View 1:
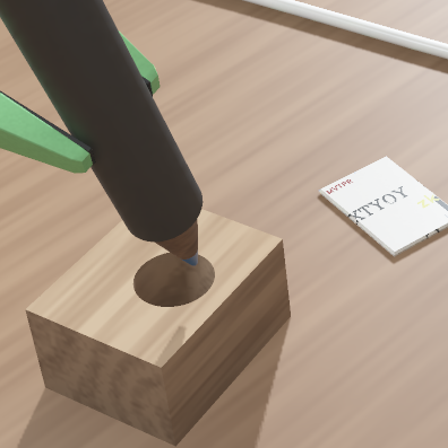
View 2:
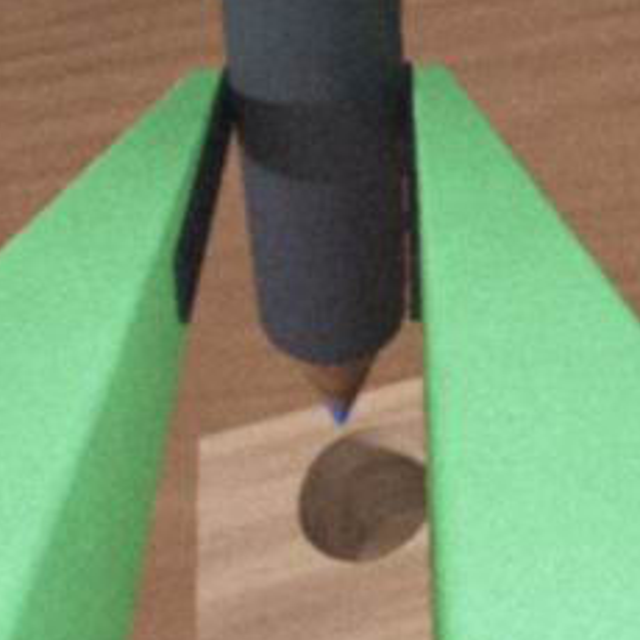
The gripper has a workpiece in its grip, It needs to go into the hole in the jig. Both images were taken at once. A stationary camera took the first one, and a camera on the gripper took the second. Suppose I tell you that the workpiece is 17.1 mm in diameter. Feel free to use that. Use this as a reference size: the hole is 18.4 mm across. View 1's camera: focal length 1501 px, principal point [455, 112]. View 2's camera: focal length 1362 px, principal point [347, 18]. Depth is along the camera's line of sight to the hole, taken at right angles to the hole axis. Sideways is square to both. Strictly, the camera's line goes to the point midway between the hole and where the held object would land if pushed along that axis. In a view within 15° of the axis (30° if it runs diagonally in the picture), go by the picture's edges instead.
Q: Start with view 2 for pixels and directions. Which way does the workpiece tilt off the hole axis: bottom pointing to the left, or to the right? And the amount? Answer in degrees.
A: 15.8° left
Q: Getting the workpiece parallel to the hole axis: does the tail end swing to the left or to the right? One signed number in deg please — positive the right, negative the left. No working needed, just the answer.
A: -15.8
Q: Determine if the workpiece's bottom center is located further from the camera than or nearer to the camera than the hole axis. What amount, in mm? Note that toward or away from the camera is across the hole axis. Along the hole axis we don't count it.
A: 5.9 mm further
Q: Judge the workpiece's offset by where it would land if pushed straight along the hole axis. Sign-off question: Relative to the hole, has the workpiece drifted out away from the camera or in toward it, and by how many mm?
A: Out away from the camera, 5.9 mm
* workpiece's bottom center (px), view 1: [194, 262]
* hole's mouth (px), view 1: [174, 278]
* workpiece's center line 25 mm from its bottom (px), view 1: [159, 200]
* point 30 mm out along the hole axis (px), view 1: [156, 176]
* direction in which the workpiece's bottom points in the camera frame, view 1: [0.16, 0.60, 0.78]
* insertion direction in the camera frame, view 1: [0.01, 0.80, 0.60]
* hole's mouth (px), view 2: [366, 491]
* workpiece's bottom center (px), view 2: [340, 418]
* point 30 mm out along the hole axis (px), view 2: [279, 352]
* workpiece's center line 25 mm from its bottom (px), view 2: [331, 287]
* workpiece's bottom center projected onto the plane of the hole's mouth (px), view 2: [358, 449]
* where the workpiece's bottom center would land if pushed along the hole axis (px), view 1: [197, 285]
